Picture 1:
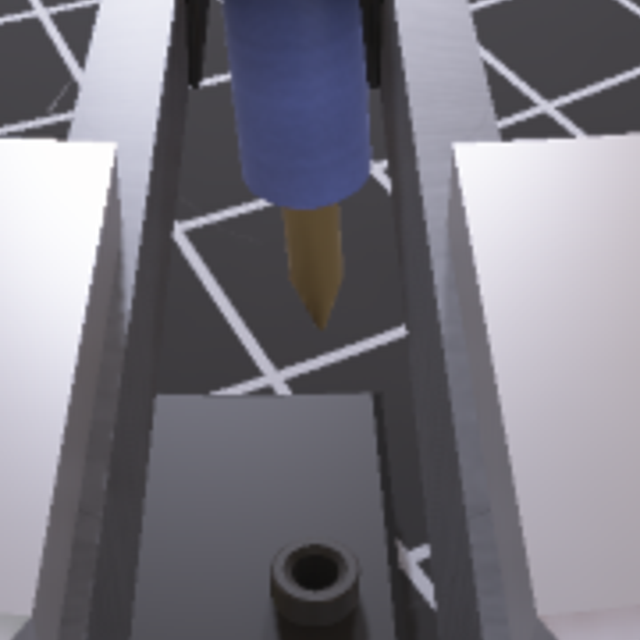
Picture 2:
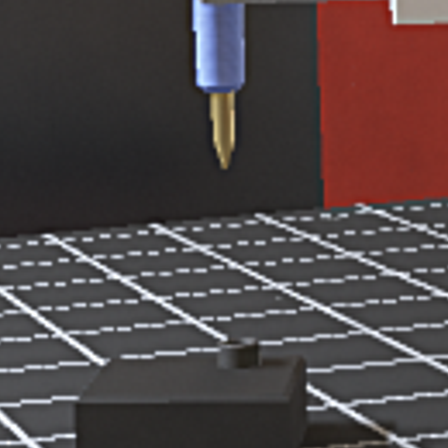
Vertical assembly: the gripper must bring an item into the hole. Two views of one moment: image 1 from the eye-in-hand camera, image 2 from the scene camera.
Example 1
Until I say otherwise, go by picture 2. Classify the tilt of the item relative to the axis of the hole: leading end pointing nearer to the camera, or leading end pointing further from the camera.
Further

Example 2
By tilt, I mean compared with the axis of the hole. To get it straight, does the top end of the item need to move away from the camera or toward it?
Away

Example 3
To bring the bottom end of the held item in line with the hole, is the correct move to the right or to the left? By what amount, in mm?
Right, 1.6 mm

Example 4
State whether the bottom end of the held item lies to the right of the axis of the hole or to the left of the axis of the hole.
Left

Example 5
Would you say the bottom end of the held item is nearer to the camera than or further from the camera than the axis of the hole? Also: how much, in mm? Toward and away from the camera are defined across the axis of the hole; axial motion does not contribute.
Further, 0.2 mm

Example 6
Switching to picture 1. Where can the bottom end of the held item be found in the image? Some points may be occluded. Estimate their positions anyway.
[321, 327]

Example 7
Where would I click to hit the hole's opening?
[315, 568]

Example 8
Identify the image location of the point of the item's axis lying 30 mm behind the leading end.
[300, 102]

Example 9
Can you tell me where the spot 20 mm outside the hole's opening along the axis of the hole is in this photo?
[318, 477]

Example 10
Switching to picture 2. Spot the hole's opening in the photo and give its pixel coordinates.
[239, 341]

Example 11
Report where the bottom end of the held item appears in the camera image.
[225, 169]

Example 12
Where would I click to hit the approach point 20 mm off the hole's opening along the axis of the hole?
[236, 264]

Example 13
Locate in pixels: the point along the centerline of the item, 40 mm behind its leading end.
[218, 12]

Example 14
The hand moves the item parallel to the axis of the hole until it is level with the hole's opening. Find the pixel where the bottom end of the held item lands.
[232, 341]

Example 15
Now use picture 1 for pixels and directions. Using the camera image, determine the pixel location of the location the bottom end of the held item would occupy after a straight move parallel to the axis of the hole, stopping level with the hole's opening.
[315, 558]

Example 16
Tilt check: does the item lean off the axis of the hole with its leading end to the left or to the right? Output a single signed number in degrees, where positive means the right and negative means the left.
+4
